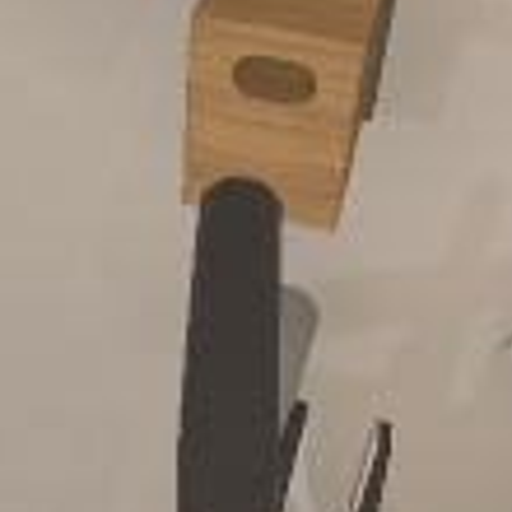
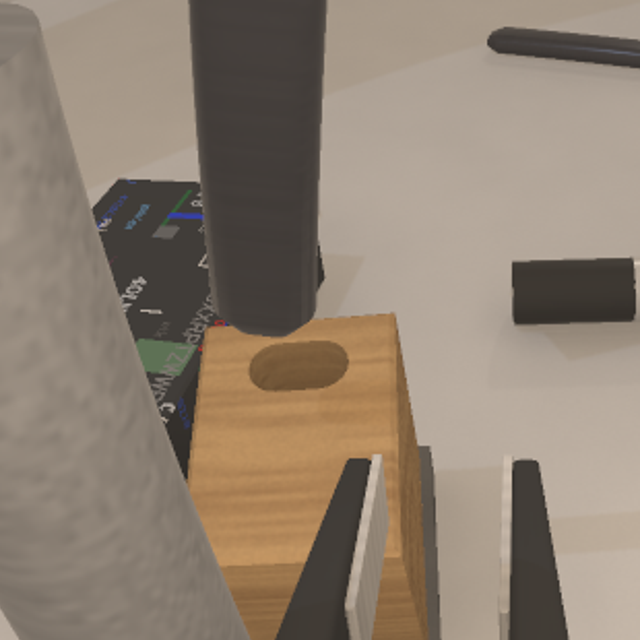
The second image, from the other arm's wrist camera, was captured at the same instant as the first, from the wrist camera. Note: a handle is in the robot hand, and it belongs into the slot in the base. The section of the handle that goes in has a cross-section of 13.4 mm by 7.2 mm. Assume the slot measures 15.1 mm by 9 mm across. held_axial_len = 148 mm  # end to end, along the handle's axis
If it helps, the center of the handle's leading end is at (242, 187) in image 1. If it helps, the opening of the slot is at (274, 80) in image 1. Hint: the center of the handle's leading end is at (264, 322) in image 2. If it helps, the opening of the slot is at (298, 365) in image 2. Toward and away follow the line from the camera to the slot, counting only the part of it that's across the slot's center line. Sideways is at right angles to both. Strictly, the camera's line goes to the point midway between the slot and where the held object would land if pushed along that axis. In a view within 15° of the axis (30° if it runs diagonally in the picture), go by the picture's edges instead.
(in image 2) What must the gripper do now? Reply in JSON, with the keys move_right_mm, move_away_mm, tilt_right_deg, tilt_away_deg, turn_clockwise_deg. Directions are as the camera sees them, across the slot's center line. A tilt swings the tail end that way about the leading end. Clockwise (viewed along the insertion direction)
{"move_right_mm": 2.7, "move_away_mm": 7.6, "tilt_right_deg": -9, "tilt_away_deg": 5, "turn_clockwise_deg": -6}
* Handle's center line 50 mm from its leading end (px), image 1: (228, 448)
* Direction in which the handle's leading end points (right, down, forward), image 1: [-0.13, -0.73, 0.67]
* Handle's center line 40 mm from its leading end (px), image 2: (257, 78)
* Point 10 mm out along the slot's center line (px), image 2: (285, 322)
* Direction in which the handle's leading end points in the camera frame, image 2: [-0.17, 0.64, 0.75]
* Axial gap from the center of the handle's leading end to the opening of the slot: 20 mm
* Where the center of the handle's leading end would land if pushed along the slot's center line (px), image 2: (293, 410)
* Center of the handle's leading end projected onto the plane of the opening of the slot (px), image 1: (267, 118)
